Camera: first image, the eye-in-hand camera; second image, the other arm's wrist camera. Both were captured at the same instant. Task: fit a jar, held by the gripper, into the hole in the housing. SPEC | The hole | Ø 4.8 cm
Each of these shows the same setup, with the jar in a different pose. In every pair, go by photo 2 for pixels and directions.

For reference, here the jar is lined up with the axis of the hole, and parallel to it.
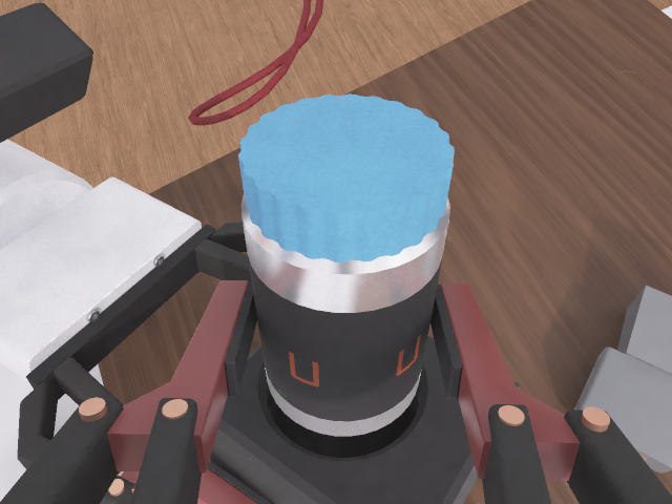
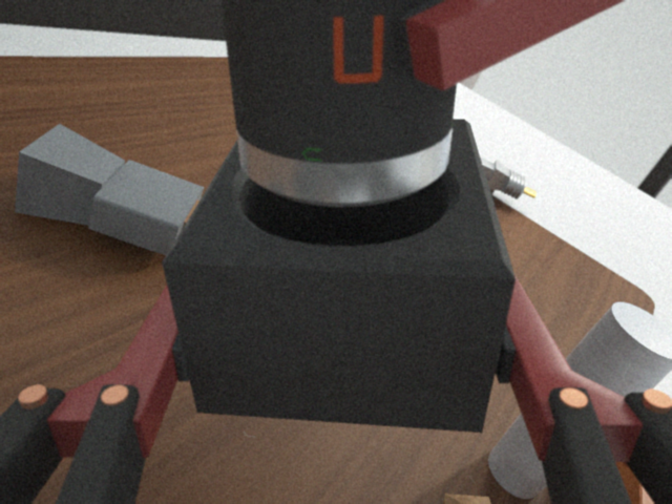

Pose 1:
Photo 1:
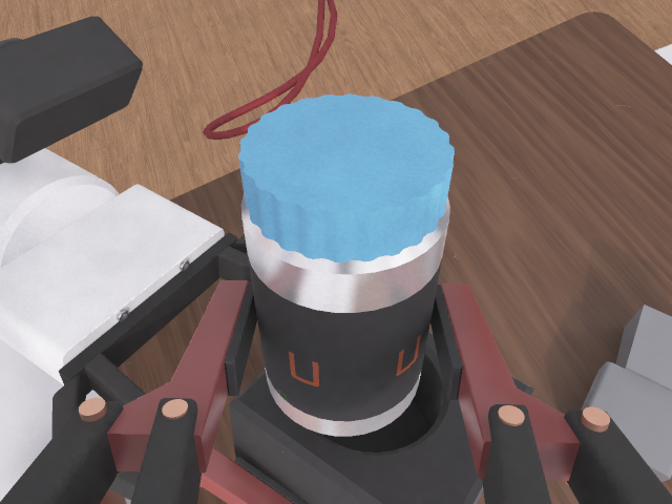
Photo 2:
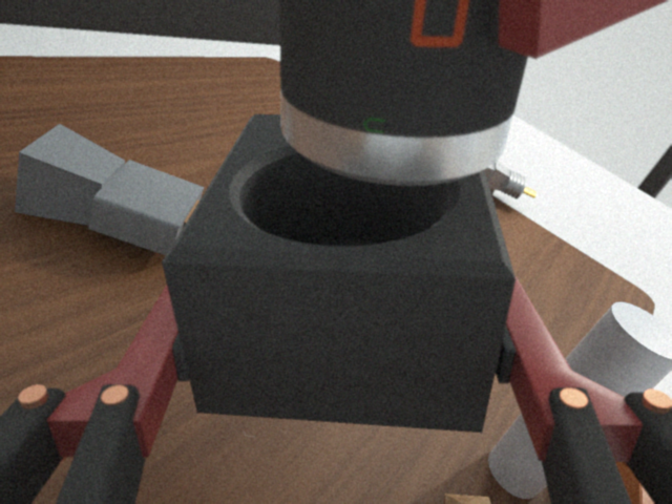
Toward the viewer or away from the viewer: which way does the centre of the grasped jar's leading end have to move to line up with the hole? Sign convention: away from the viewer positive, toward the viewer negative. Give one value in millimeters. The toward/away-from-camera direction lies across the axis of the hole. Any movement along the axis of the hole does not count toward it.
4.7

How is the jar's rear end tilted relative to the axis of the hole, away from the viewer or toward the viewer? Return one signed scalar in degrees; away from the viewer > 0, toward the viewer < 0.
-1

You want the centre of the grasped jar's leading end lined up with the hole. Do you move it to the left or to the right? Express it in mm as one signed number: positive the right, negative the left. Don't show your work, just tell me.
-10.1
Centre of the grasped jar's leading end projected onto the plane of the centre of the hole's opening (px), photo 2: (388, 193)
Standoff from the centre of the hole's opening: 13.2 mm
